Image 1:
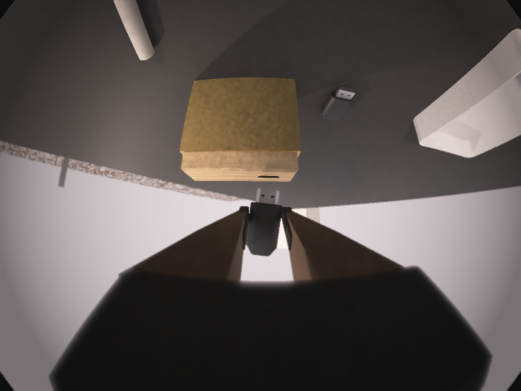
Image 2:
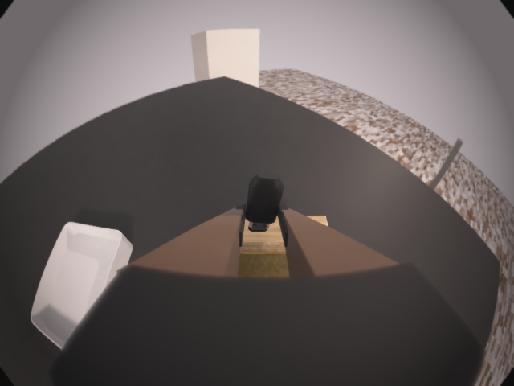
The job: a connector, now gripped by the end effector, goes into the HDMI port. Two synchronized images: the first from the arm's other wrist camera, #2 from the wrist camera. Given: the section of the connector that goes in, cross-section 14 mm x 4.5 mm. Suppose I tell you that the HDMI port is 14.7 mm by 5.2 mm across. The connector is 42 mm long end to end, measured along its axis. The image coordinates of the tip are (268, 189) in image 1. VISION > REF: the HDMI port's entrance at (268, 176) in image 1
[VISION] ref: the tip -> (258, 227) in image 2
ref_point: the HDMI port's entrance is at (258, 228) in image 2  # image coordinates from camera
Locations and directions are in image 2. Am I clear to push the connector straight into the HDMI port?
No. Swing the connector's tail end 6° left and 10° closer to the camera, pivoting on its tip. Shift the connector 4.8 mm farther from the camera. Then slide it straight in.
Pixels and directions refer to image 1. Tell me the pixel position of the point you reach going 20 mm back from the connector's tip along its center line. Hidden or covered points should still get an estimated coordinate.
(264, 221)
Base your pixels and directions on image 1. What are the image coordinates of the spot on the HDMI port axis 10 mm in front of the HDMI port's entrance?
(268, 191)
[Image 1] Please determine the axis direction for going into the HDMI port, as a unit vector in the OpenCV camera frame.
[0.01, -0.98, 0.18]
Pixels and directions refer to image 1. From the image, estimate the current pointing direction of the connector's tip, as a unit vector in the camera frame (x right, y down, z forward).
[0.12, -0.99, 0.01]
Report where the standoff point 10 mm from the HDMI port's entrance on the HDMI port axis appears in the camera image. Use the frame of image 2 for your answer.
(258, 221)
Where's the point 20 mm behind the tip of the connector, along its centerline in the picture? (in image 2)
(262, 205)
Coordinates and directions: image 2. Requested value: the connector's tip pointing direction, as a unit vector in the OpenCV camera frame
[-0.12, 0.79, 0.60]
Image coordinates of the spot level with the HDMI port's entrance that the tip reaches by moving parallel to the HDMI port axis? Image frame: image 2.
(258, 234)
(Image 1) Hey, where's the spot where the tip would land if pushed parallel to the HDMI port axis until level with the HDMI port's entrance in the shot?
(268, 174)
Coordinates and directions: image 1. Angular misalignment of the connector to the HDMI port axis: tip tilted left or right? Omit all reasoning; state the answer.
right
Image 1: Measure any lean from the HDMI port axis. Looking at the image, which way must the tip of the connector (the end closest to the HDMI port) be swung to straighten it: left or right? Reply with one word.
left
